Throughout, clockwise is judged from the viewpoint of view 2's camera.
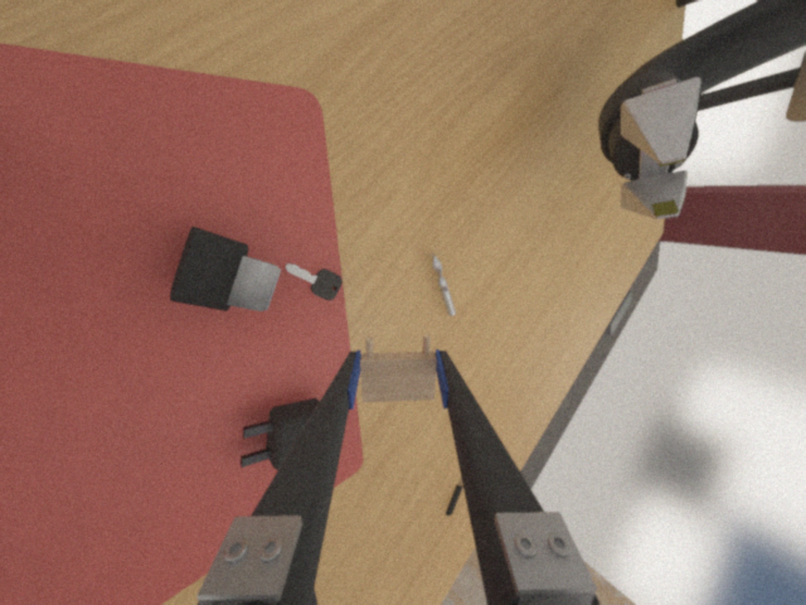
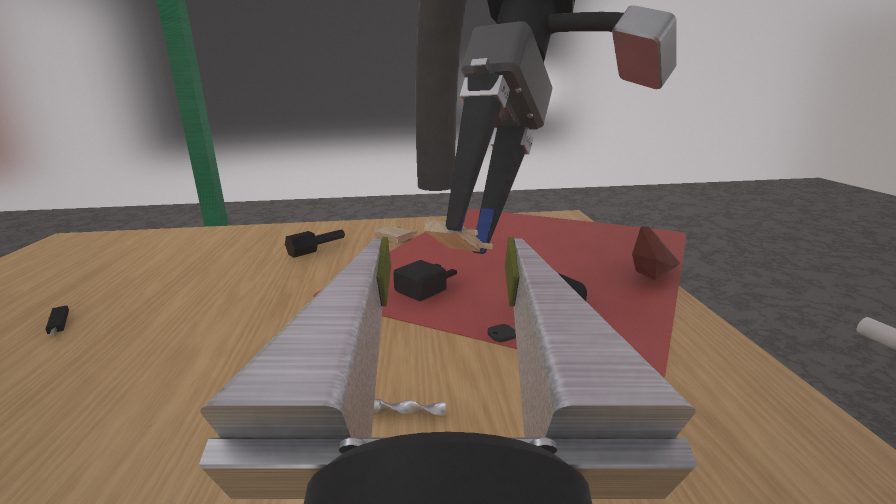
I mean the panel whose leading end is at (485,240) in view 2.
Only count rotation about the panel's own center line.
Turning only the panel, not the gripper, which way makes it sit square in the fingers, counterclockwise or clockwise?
Clockwise
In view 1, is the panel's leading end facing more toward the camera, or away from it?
Toward
